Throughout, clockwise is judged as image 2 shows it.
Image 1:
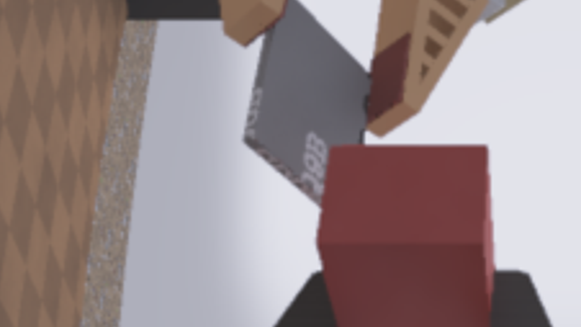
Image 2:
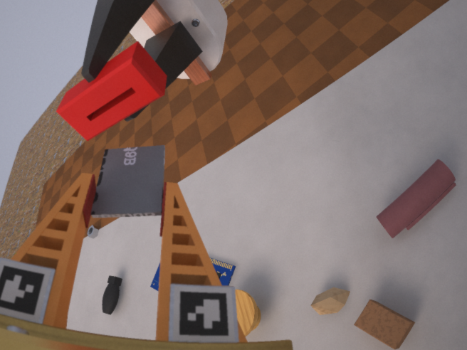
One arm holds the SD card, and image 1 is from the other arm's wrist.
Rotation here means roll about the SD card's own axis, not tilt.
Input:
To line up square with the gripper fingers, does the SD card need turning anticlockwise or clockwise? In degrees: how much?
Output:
12 deg clockwise
